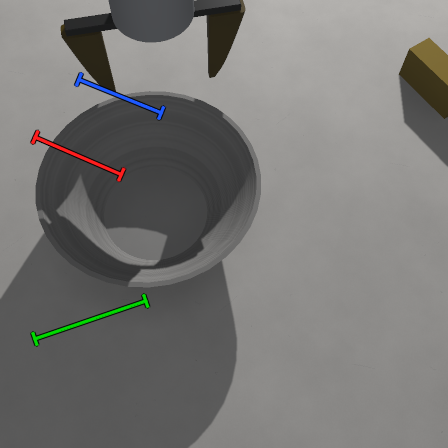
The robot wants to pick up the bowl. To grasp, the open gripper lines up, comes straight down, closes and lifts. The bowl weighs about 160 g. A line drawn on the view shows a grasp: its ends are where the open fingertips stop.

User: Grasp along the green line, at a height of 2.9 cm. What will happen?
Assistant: A finger hits the bowl on the way in.
